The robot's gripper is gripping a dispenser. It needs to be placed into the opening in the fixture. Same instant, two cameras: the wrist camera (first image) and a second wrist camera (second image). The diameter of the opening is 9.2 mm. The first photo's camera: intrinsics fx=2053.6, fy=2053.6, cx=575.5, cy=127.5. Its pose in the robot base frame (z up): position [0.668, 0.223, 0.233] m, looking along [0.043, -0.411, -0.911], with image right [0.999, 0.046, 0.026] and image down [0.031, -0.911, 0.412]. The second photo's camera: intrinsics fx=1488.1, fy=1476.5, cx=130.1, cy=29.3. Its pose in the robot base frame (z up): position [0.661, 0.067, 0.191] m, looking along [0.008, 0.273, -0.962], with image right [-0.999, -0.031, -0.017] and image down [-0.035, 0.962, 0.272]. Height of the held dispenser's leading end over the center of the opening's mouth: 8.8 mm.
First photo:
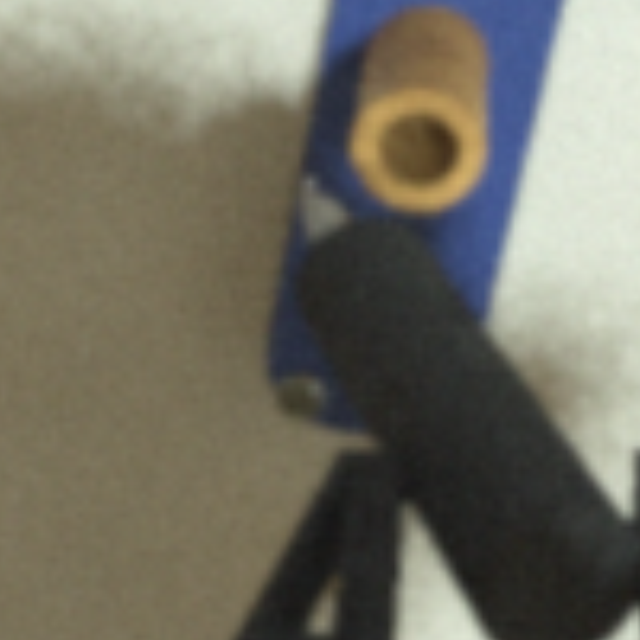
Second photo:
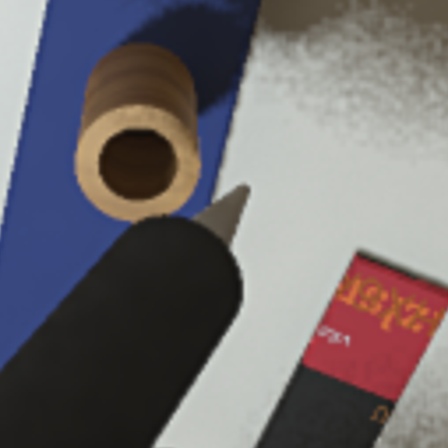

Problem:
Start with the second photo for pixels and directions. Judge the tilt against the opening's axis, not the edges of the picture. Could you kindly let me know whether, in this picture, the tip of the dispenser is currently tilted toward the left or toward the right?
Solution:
The tip is tilted toward the right.
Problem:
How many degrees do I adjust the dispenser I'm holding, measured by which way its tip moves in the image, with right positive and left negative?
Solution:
-20°
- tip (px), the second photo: (243, 190)
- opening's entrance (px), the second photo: (137, 164)
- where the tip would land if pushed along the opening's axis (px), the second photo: (239, 161)
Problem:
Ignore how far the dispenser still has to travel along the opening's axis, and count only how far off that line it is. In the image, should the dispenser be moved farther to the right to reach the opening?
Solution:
No
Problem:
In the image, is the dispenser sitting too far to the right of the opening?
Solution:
Yes
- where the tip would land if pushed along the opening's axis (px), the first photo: (312, 153)
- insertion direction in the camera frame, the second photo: [0.02, -0.27, 0.96]
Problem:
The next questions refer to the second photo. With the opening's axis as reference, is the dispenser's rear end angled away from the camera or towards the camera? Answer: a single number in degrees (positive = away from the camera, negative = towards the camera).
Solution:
+1
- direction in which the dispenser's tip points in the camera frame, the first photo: [-0.36, -0.36, 0.86]
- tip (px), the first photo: (304, 189)
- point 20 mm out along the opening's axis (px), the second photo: (135, 234)
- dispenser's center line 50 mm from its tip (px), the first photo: (453, 419)
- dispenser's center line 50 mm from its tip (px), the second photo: (62, 428)
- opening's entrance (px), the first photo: (419, 150)
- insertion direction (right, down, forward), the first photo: [-0.03, -0.41, 0.91]
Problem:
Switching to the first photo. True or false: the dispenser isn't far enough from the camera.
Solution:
False
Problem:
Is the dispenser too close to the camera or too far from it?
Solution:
Too far
